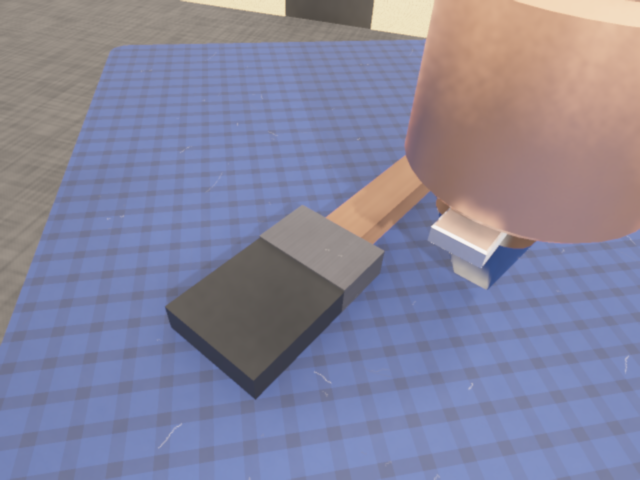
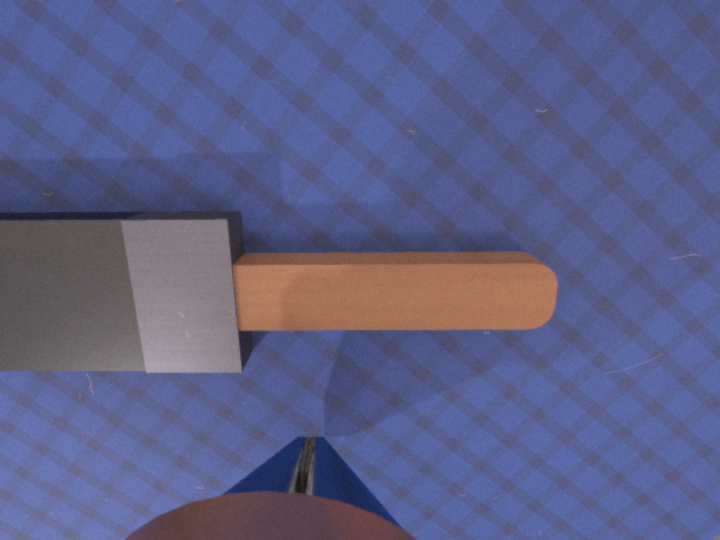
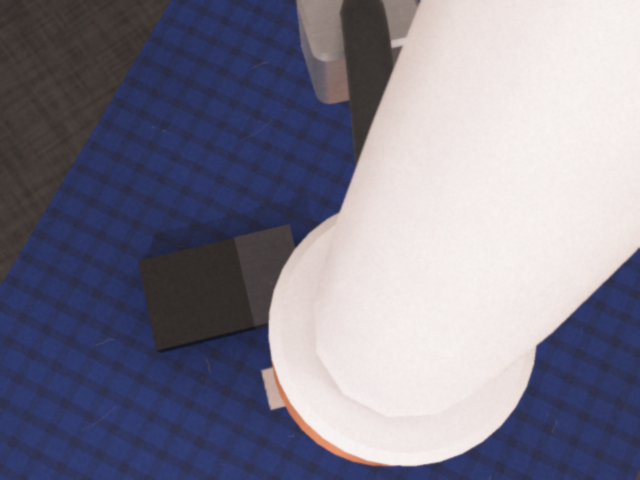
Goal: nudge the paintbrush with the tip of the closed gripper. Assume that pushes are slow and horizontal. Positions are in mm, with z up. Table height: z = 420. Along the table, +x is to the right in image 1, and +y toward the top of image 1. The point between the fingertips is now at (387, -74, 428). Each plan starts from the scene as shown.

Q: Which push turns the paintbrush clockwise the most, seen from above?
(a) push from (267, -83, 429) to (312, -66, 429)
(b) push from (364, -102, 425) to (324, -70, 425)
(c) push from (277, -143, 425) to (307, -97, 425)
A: (b)

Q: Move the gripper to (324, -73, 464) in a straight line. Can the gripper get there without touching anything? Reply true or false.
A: true

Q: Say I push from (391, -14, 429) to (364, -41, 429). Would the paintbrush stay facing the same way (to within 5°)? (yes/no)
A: yes
